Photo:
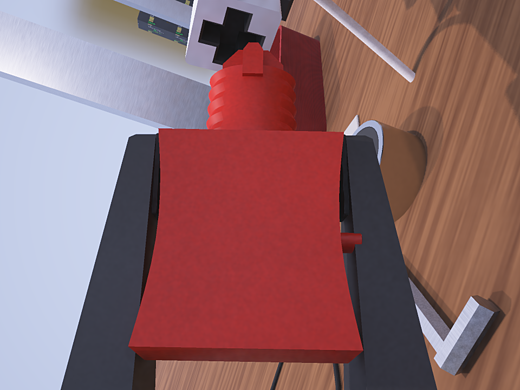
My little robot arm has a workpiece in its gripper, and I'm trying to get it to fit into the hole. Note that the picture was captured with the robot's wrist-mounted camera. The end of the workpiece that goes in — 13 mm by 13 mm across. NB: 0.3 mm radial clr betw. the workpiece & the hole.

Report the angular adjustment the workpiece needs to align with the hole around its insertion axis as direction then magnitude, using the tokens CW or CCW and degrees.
CW 16
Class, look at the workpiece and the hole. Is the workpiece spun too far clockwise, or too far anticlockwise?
anticlockwise
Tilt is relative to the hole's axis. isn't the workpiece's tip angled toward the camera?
yes
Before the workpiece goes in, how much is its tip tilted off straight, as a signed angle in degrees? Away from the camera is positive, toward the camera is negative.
-13°
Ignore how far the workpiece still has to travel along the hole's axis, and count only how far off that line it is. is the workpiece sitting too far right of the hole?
yes
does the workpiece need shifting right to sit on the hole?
no
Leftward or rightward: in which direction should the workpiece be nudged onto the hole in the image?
Leftward
